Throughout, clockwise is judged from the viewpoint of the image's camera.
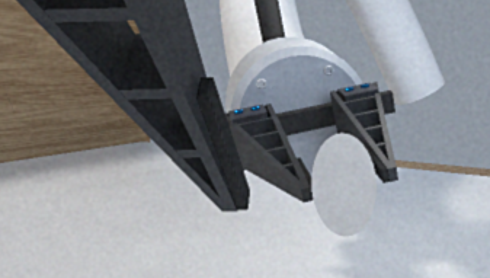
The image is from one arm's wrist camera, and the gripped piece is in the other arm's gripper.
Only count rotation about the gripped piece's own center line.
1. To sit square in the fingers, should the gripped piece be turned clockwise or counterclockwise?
counterclockwise
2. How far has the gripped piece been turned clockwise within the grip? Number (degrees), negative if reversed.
10.3
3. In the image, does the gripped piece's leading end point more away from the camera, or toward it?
toward
